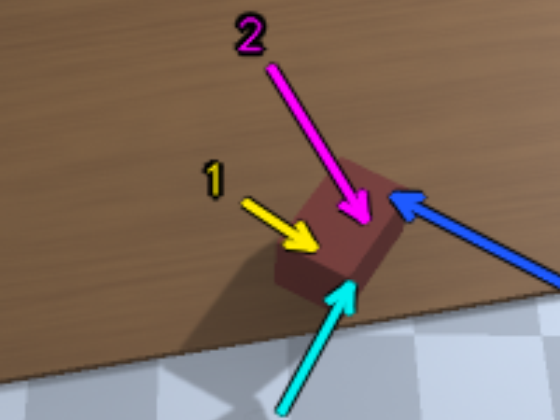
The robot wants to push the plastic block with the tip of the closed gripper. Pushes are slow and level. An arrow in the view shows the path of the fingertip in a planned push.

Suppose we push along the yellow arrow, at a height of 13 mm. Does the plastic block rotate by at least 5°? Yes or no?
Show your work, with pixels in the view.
The push goes from (246, 202) to (312, 247).
In the view, it goes mostly right.
The center of mass is at (341, 236). Projected to the push's height, it's at (342, 229).
The push's line passes below the center of mass.
Pushing right, below the center of mass, turns it counterclockwise.
Answer: Yes
